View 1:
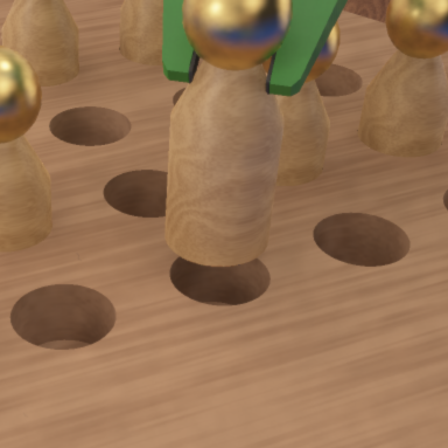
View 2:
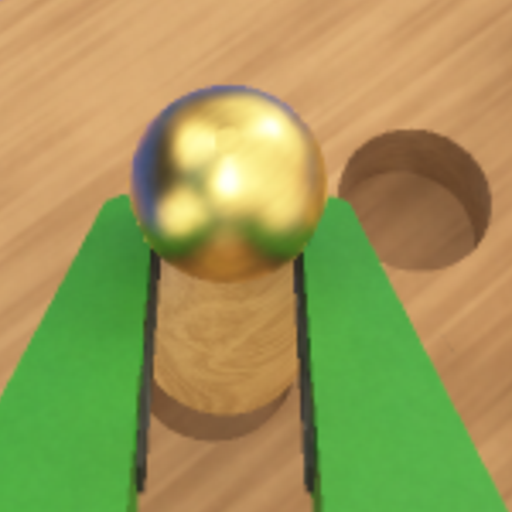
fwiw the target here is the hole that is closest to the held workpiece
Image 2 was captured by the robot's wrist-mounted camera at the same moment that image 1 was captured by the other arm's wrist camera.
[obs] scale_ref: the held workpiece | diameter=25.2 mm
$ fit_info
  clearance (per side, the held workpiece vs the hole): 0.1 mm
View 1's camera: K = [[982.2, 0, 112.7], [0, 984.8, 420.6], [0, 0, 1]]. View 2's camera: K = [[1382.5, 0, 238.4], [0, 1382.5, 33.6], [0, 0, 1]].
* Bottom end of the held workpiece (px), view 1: [216, 238]
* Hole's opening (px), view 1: [219, 275]
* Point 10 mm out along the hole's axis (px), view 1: [223, 241]
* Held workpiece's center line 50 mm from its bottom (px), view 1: [235, 33]
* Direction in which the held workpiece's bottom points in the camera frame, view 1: [-0.01, 0.72, 0.69]
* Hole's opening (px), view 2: [213, 358]
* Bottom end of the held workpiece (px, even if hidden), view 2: [224, 330]
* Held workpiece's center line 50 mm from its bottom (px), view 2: [227, 198]
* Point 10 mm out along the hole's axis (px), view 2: [213, 338]
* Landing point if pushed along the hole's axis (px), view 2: [224, 352]
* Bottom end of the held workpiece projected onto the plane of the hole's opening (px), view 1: [212, 276]

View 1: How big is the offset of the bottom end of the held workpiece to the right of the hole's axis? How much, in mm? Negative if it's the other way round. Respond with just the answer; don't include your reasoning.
-1.8

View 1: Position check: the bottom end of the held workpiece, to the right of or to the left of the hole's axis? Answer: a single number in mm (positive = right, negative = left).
-1.8

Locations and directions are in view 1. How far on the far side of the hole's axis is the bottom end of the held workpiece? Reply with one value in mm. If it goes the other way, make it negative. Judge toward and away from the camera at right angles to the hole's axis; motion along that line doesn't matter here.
-0.7

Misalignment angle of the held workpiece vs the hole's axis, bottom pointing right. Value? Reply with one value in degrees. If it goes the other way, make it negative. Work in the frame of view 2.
0
